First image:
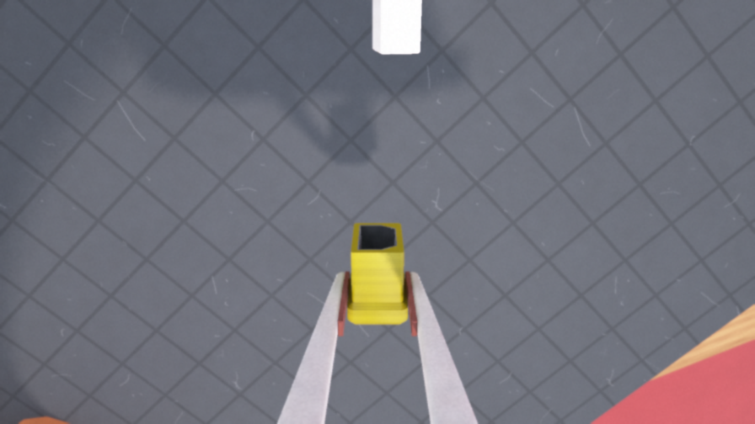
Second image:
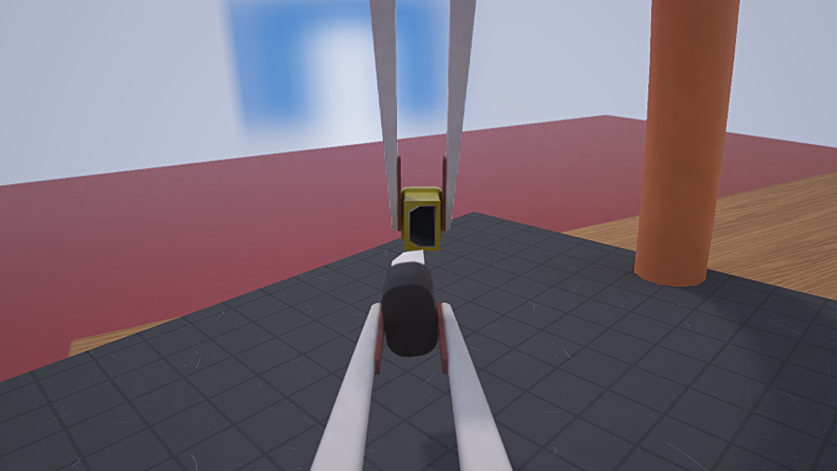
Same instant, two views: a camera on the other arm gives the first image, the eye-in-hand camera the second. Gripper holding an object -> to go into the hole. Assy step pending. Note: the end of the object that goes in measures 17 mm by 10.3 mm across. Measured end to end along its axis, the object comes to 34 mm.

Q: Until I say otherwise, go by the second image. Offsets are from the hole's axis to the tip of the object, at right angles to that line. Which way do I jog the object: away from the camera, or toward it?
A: toward
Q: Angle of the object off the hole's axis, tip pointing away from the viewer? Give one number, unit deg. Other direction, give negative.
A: 0
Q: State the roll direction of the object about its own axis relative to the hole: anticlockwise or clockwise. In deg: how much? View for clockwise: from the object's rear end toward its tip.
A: 7° anticlockwise
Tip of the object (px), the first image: (395, 51)
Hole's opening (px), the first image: (377, 236)
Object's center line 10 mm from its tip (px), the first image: (396, 11)
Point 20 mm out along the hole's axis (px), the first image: (377, 173)
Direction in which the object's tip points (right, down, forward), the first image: [0.00, 0.93, 0.36]
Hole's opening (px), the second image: (422, 226)
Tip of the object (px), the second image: (410, 276)
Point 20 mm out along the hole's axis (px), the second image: (423, 240)
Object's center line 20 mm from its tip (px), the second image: (410, 300)
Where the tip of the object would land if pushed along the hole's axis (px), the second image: (410, 231)
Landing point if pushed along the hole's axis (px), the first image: (393, 234)
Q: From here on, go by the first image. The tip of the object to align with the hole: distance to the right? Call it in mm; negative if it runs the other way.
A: -4.9
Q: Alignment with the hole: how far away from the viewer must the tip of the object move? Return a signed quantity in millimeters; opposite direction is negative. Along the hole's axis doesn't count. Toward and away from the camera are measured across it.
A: -2.1
